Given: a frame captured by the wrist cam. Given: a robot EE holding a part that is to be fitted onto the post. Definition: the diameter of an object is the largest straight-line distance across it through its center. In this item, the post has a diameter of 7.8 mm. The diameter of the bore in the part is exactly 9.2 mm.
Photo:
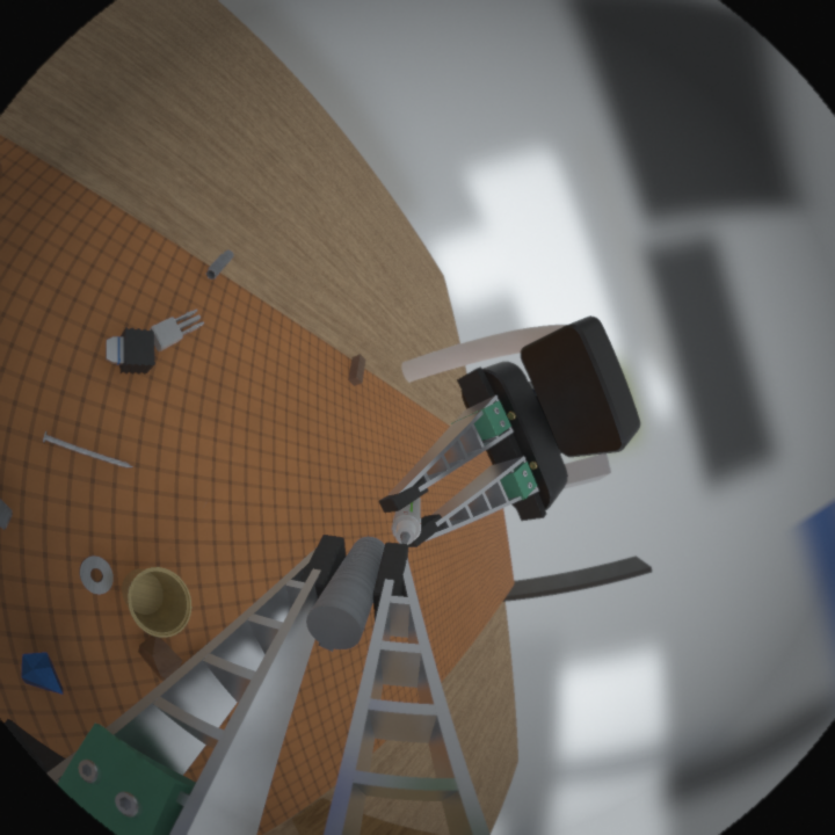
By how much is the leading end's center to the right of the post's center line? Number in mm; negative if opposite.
-10.0

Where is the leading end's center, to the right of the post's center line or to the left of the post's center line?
left

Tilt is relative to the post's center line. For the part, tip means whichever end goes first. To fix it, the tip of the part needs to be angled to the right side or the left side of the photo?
It needs to be angled to the left side.

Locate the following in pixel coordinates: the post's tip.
[404, 541]

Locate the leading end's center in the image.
[370, 553]

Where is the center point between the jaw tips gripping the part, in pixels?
[365, 555]

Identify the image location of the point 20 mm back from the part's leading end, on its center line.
[355, 583]

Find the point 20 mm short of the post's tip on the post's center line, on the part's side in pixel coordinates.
[401, 564]

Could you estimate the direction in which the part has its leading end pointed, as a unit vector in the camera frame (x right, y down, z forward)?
[0.05, 0.01, 1.00]

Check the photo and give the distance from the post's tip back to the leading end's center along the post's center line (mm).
14.9 mm

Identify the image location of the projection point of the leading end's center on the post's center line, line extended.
[402, 557]

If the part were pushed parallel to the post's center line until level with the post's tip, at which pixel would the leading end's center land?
[376, 537]
